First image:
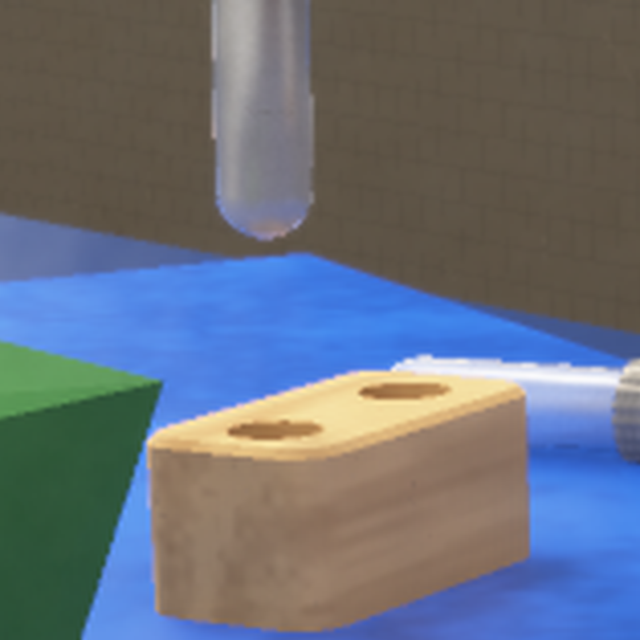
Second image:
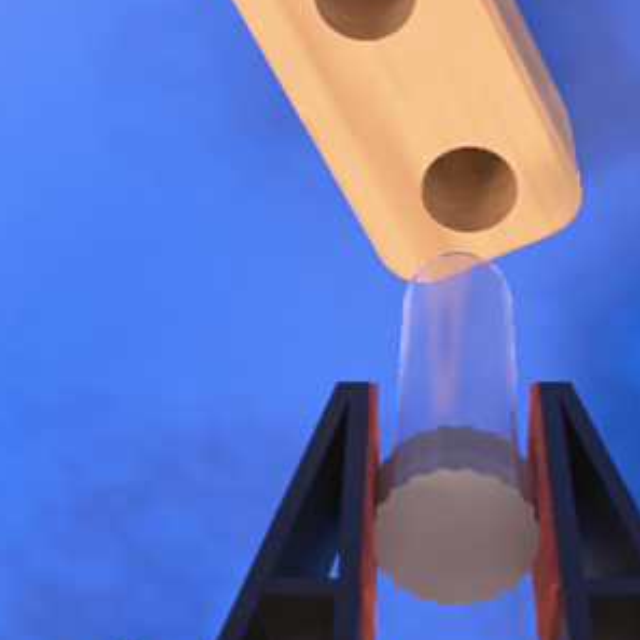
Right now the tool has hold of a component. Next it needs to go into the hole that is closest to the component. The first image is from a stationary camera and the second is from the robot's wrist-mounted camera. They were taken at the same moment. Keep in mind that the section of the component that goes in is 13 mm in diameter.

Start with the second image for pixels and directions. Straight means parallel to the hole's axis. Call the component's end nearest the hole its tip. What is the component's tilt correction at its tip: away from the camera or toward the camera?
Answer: The tip needs 2° toward the camera.
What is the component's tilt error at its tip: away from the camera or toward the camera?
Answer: The tip is off by 2° away from the camera.
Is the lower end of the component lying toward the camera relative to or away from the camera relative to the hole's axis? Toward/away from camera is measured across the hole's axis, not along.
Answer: Toward
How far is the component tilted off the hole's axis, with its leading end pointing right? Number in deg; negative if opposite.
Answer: 1
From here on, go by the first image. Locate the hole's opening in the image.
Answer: (275, 430)
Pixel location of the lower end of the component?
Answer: (265, 237)
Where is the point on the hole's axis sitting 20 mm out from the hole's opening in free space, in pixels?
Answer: (268, 284)
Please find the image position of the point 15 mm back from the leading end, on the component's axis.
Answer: (263, 124)
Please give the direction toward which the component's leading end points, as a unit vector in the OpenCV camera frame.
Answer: [0.00, 0.96, 0.27]
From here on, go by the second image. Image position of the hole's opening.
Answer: (469, 190)
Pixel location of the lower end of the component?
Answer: (458, 279)
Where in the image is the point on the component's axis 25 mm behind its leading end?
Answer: (457, 388)
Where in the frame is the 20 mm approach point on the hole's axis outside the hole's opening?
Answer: (472, 261)
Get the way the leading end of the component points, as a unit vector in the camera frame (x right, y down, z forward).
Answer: [0.03, -0.46, 0.89]
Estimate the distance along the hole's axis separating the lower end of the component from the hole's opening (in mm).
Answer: 26
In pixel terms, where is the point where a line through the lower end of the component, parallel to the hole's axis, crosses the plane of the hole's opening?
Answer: (456, 184)
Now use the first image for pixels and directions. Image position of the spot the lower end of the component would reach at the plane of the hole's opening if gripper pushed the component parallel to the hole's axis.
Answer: (274, 427)
